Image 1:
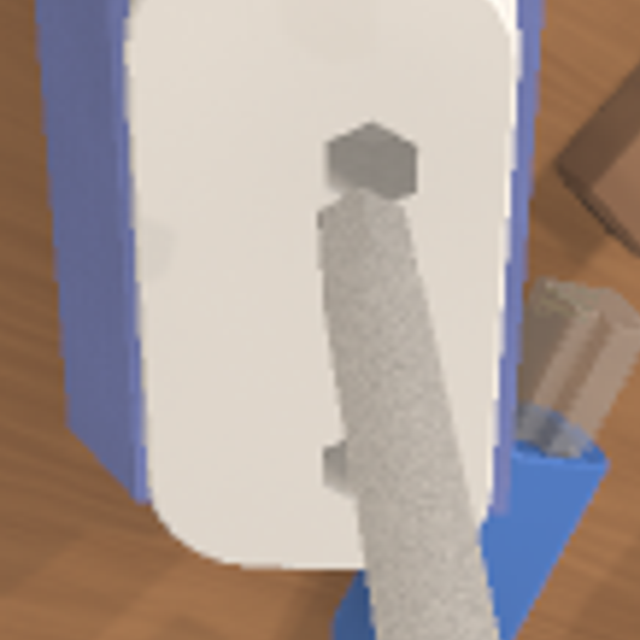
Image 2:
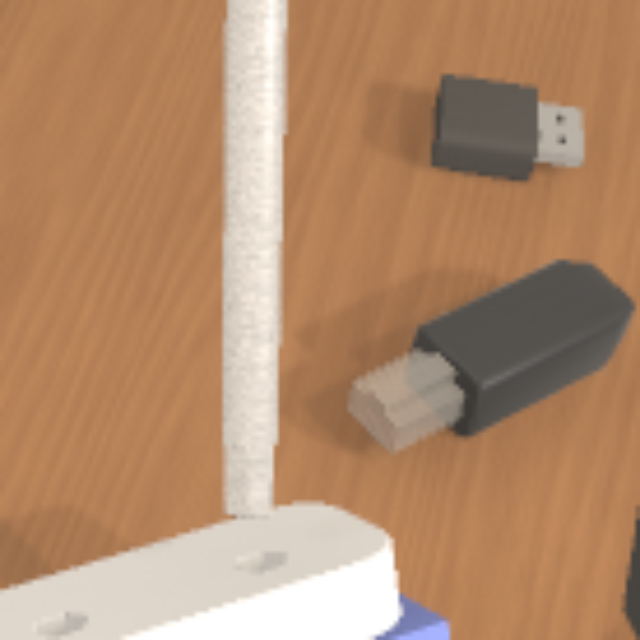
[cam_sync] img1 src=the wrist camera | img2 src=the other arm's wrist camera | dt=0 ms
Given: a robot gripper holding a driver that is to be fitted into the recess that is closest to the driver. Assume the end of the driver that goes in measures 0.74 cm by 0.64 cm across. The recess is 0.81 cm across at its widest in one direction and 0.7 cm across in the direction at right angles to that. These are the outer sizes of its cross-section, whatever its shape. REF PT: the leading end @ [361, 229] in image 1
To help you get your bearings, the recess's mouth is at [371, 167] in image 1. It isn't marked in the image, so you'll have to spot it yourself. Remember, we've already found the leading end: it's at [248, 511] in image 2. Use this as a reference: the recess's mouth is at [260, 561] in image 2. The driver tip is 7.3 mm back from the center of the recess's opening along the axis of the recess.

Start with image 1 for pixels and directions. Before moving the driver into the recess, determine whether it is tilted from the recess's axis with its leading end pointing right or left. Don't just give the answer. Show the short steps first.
Leading end at [361, 229]
30 mm back along its center line: [402, 450]
If it were straight, that would be at [352, 495]
The difference has a component of 48.3 px right
At about 14.96 px/mm, that's 48.3 / 14.96 = 3.2 mm
Its rear end leans asin(3.2 / 30) = 6° that way, so its leading end points left
Answer: Left

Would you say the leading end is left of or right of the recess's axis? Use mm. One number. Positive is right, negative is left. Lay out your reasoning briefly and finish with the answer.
Leading end at [361, 229], recess at [371, 167]
Gap along the axis ≈ 7.3 mm
Pushed straight in, it lands at [363, 171]
Its miss has a component of 8.2 px left
Scale that way ≈ 13.21 px/mm
Offset = 8.2 / 13.21 = 0.6 mm
Answer: -0.6

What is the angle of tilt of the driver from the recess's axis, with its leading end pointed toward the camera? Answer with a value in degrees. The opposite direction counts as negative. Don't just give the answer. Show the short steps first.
If it were straight, the driver would be seen about 36° from end-on
It's seen about 29° from end-on
Its rear end leans 36 - 29 = 7° toward the camera, so its leading end points away from the camera
Answer: -7

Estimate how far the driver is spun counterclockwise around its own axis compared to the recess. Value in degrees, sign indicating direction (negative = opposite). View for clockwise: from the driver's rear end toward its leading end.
1
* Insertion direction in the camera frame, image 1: [-0.02, -0.76, 0.65]
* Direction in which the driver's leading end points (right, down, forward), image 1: [-0.13, -0.67, 0.73]
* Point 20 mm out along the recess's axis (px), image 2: [239, 422]
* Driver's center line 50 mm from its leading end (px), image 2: [254, 142]
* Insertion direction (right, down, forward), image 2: [0.16, 0.94, 0.31]
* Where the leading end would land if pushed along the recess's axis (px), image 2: [256, 561]

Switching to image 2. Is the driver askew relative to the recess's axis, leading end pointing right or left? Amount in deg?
Left, 9 degrees

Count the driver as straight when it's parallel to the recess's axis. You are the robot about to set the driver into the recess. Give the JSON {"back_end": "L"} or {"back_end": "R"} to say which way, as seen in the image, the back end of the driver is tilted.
{"back_end": "R"}
